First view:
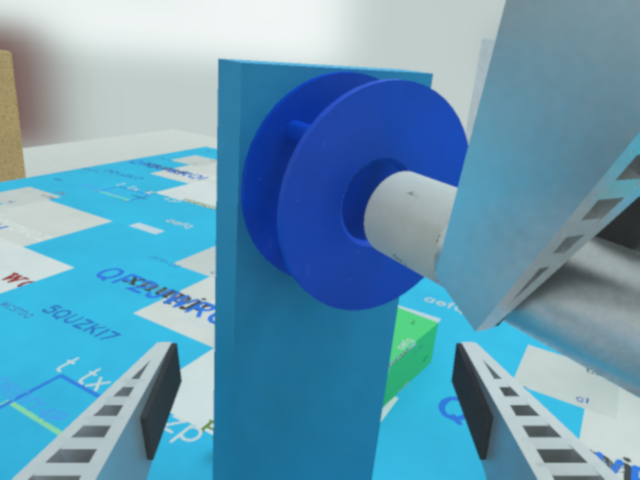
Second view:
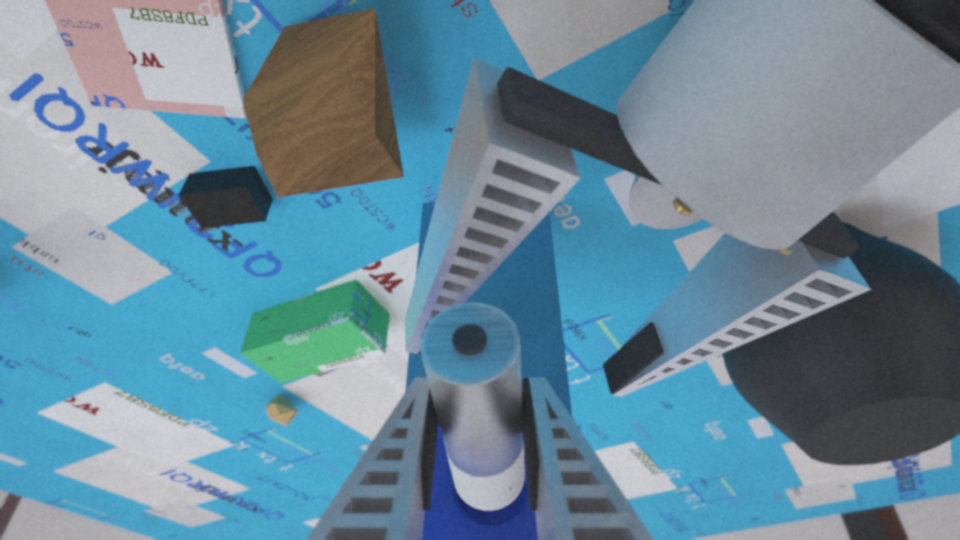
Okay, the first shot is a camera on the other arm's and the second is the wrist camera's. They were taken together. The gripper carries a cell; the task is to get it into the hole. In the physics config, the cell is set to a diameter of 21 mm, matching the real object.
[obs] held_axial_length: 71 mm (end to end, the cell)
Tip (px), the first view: (397, 212)
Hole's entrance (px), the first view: (378, 203)
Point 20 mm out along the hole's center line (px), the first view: (432, 227)
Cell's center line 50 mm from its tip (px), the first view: (582, 296)
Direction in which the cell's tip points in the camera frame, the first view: [-0.53, -0.34, 0.78]
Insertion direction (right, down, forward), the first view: [-0.53, -0.34, 0.78]
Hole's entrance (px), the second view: (490, 485)
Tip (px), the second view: (489, 475)
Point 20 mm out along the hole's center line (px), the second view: (486, 457)
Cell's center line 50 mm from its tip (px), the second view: (476, 389)
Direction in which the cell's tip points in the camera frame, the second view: [0.07, 0.66, 0.75]
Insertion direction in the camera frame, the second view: [0.07, 0.66, 0.75]
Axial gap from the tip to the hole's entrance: 8 mm
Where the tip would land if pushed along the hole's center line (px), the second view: (490, 485)
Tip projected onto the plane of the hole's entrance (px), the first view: (378, 203)
